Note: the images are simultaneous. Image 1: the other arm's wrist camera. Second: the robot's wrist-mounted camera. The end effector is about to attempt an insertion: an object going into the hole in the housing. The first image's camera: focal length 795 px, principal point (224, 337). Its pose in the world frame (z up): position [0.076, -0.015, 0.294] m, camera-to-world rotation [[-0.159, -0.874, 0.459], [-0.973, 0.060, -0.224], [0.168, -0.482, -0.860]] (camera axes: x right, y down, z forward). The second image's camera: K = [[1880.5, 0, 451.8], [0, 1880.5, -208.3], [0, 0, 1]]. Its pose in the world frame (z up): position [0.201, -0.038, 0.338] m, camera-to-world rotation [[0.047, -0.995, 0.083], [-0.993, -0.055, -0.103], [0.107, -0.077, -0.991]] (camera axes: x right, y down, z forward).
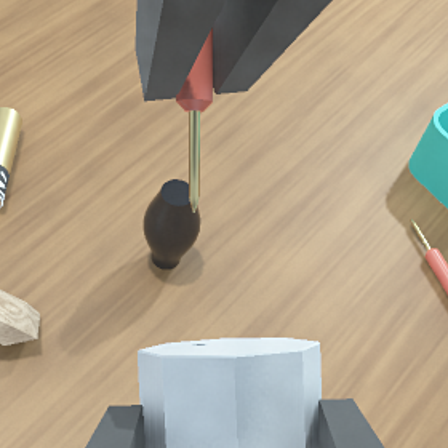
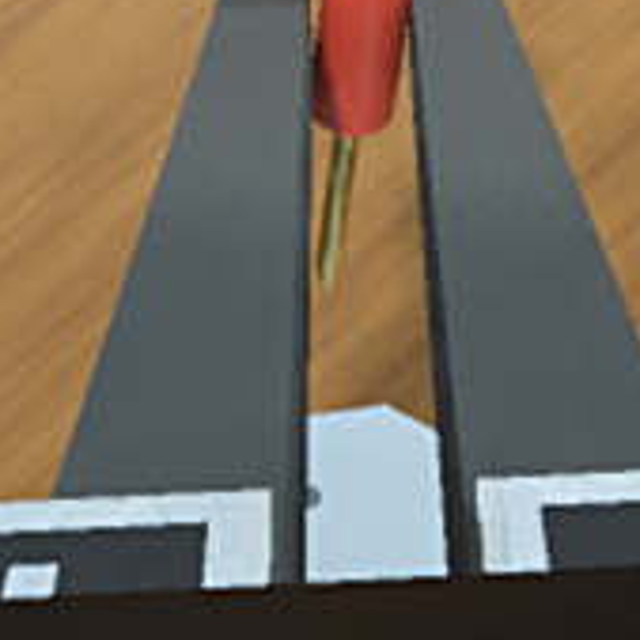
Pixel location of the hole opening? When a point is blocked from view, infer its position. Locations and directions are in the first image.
(199, 344)
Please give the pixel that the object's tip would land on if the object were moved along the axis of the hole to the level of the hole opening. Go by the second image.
(306, 498)
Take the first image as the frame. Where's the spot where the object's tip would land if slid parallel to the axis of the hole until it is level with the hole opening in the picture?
(199, 345)
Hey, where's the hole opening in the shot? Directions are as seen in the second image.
(305, 496)
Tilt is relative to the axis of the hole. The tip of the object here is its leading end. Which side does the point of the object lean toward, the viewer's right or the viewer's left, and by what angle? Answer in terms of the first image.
The viewer's left, 3°
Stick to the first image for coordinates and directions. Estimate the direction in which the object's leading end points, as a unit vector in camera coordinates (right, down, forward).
[-0.01, 0.99, 0.14]
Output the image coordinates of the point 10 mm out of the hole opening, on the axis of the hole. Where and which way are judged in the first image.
(197, 295)
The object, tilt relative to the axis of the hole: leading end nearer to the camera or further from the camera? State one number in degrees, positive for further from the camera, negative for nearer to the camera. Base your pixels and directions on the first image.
3
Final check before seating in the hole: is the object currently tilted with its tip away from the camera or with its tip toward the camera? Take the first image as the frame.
It is tilted with its tip 3° away from the camera.
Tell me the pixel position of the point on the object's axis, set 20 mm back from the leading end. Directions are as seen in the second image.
(349, 118)
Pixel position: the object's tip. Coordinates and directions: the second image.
(324, 289)
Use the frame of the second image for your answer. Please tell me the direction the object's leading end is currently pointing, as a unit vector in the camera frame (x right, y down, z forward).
[-0.14, 0.84, 0.52]
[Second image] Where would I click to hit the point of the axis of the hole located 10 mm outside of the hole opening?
(312, 420)
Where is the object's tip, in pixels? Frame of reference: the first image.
(194, 213)
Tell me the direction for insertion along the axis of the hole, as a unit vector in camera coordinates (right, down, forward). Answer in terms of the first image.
[0.04, 1.00, 0.08]
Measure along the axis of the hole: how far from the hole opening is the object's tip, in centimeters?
2.62 cm
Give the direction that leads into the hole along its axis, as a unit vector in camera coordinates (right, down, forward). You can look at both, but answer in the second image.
[-0.10, 0.88, 0.47]
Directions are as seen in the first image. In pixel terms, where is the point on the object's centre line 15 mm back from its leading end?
(194, 135)
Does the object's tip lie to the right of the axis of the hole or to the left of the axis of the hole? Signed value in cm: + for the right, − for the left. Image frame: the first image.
0.00
